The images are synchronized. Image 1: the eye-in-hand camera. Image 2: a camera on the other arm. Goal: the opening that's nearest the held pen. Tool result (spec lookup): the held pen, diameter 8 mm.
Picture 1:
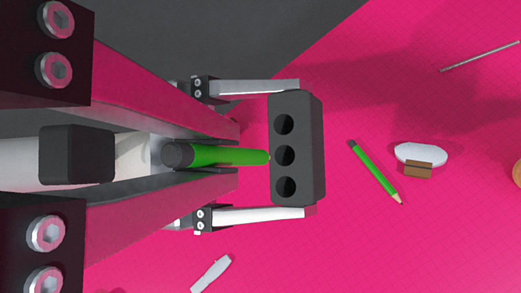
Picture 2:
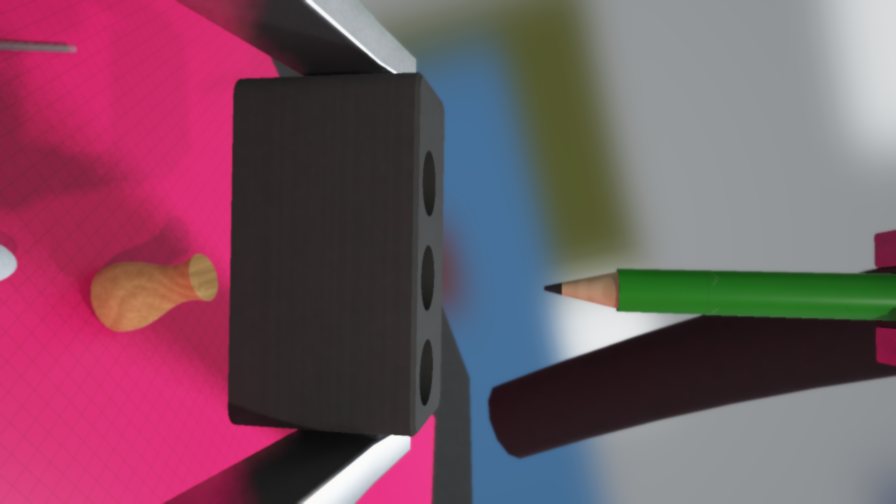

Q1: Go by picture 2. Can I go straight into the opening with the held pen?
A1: Yes. It's lined up and straight, so guide it straight in.
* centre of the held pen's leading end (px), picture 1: (270, 157)
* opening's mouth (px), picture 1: (284, 155)
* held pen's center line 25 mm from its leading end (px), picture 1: (252, 157)
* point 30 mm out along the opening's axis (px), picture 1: (266, 154)
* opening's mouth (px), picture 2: (428, 277)
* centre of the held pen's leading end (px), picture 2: (543, 288)
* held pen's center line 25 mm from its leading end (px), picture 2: (683, 291)
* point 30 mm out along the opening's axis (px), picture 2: (585, 281)
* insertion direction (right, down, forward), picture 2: [-0.99, -0.01, 0.17]
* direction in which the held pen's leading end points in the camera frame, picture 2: [-0.99, -0.02, 0.17]
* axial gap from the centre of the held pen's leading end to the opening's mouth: 22 mm
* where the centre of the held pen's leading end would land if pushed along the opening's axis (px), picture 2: (427, 285)
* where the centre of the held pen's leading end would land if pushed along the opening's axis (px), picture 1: (283, 158)
